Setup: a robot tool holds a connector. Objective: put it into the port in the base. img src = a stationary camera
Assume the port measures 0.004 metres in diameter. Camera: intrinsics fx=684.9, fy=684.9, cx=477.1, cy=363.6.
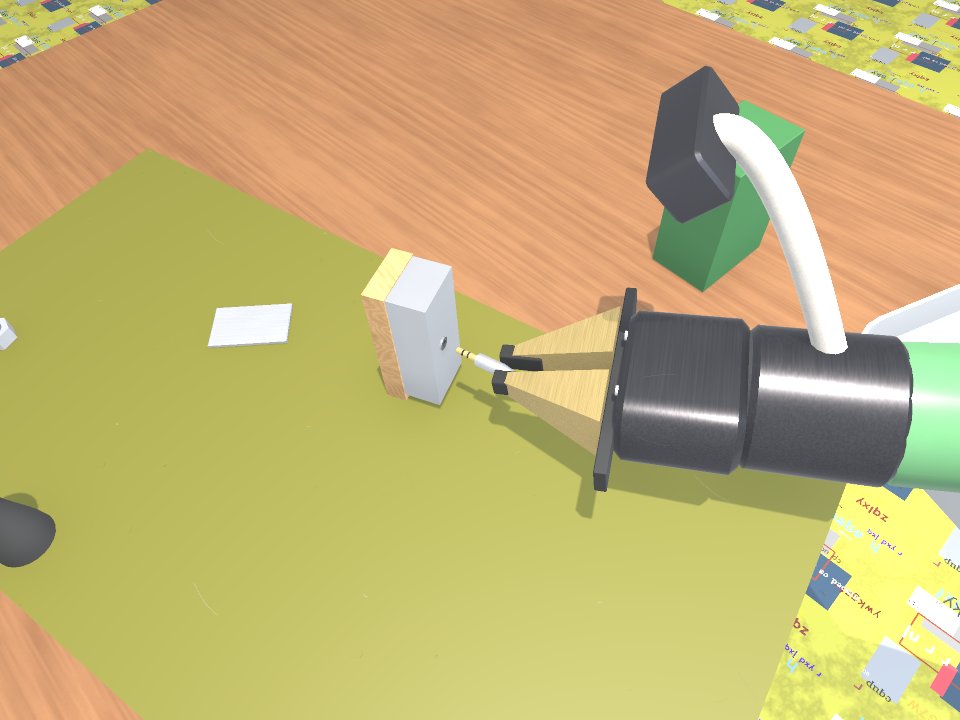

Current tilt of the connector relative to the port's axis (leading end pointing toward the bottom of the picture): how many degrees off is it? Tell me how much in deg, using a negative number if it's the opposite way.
-7
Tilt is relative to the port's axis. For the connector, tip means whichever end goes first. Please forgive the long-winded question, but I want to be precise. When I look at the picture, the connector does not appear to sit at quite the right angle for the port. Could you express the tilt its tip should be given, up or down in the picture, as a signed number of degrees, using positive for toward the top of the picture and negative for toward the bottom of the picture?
-7°
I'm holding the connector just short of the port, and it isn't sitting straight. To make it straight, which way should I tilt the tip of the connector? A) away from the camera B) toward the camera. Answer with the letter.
B
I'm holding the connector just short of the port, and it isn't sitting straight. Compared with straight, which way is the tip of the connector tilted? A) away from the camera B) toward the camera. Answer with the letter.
A
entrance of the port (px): (444, 343)
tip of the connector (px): (456, 349)
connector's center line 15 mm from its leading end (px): (479, 360)
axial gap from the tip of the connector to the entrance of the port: 7 mm
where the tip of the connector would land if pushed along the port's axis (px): (445, 346)
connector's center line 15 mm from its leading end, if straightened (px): (482, 357)
